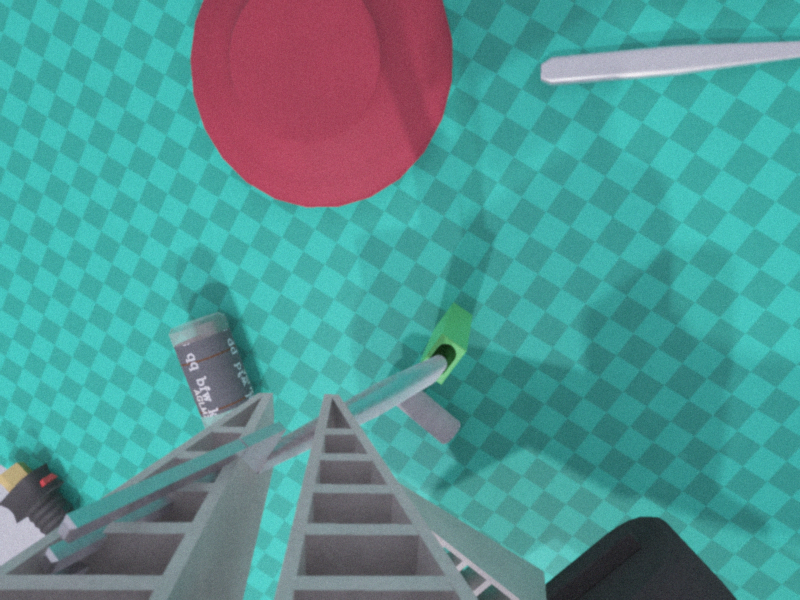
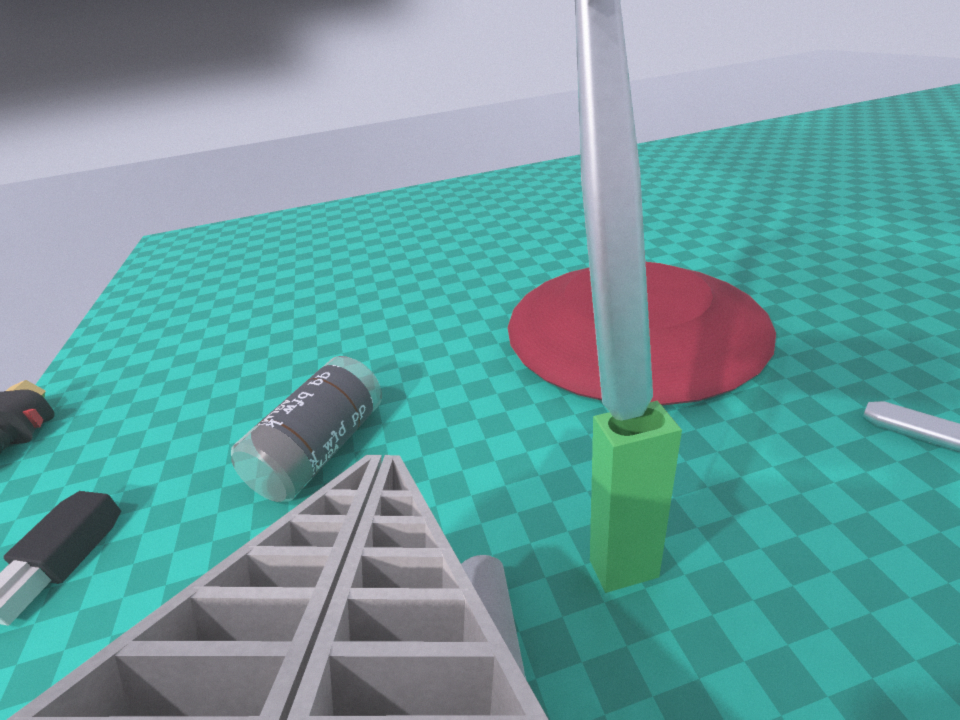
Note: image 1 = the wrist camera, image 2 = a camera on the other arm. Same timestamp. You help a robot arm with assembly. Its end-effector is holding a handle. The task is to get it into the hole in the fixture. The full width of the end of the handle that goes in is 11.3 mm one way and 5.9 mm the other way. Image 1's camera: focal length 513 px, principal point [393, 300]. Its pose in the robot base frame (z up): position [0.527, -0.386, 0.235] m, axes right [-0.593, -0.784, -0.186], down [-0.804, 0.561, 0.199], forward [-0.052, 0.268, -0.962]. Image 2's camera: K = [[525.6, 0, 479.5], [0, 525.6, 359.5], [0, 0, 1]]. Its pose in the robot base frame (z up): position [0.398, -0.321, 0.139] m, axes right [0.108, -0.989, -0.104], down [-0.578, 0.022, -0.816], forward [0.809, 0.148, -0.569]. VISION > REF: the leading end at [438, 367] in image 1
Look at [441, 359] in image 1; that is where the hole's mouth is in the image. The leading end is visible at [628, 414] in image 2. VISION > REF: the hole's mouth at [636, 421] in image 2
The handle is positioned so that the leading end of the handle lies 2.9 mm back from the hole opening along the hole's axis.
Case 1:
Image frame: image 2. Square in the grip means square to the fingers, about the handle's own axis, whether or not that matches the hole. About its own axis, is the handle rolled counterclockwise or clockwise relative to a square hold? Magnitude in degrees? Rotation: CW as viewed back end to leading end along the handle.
Clockwise, 35 deg
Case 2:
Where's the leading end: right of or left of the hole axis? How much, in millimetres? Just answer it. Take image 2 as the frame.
Left, 2 mm
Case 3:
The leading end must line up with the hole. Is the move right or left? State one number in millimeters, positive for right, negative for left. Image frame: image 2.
2
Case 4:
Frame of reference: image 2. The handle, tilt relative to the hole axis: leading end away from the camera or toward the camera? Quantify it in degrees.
Toward, 13 deg
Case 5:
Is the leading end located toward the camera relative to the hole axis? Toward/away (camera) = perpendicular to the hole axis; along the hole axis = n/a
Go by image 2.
Yes
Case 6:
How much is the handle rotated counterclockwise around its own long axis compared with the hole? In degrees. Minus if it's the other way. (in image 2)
-1
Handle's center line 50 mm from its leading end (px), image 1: [379, 398]
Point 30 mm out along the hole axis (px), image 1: [432, 389]
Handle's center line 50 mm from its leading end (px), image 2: [611, 180]
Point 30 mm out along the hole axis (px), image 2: [646, 305]
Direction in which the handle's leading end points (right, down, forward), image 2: [0.16, 0.93, 0.34]
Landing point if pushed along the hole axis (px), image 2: [628, 424]
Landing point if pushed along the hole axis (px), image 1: [438, 364]
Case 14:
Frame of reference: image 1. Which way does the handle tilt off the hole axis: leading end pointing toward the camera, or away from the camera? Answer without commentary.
Away
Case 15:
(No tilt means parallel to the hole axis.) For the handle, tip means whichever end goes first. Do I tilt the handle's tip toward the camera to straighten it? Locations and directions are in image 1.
Yes.
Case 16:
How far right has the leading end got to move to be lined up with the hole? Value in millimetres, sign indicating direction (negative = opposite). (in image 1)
0
